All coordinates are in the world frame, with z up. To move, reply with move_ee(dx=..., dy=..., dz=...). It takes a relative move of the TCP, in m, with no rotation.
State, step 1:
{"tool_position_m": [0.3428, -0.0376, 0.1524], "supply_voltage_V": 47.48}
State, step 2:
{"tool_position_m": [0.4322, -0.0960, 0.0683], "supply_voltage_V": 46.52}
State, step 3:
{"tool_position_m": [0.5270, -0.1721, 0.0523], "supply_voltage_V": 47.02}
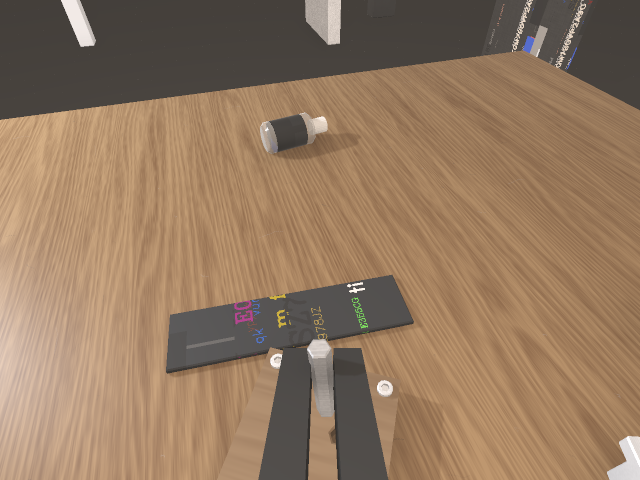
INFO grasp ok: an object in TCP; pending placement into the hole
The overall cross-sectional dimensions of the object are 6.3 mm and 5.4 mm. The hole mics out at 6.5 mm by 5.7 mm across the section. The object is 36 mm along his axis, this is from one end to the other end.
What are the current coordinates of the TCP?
[0.5270, -0.1721, 0.0523]
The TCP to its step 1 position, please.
move_ee(dx=-0.1842, dy=0.1345, dz=0.1001)
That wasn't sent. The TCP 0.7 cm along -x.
move_ee(dx=-0.0070, dy=0.0000, dz=0.0000)
